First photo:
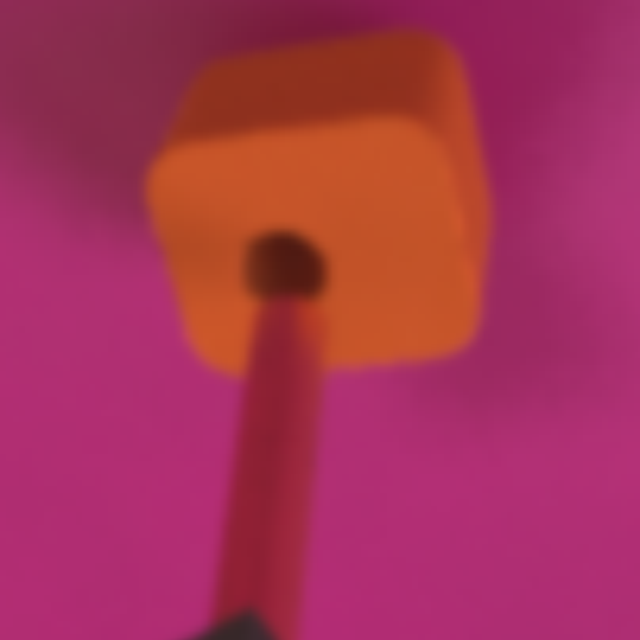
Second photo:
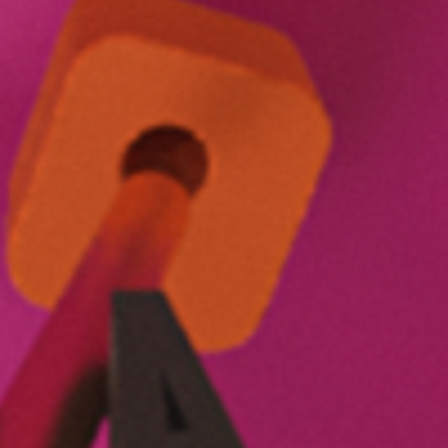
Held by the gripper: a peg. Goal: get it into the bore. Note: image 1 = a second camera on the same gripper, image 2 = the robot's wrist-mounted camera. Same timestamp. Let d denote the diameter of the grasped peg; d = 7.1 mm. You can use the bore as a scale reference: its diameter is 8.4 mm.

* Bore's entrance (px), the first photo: [282, 272]
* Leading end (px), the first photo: [290, 325]
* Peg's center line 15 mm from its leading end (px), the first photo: [275, 452]
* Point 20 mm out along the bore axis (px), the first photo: [244, 395]
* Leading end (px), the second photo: [152, 210]
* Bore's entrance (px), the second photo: [166, 167]
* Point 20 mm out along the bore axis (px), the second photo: [182, 251]
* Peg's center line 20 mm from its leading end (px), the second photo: [113, 289]
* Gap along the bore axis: 7.5 mm
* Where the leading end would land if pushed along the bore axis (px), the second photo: [147, 180]
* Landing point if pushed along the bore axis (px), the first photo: [303, 281]
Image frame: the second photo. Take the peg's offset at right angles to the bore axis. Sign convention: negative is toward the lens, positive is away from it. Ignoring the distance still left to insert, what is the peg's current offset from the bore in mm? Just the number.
0.9
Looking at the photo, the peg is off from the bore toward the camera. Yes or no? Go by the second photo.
No
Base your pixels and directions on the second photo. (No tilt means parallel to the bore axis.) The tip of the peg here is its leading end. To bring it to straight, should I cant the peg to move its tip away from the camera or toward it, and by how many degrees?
Tip toward the camera, 5°
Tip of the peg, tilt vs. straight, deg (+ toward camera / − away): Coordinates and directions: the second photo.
-5°
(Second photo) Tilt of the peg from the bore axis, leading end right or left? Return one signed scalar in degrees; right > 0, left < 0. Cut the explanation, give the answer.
12
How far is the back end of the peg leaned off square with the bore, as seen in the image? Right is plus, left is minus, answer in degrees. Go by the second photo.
-12°
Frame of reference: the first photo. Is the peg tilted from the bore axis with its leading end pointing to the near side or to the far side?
Near side
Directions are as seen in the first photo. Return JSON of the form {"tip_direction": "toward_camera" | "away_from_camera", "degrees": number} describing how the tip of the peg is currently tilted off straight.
{"tip_direction": "toward_camera", "degrees": 11}
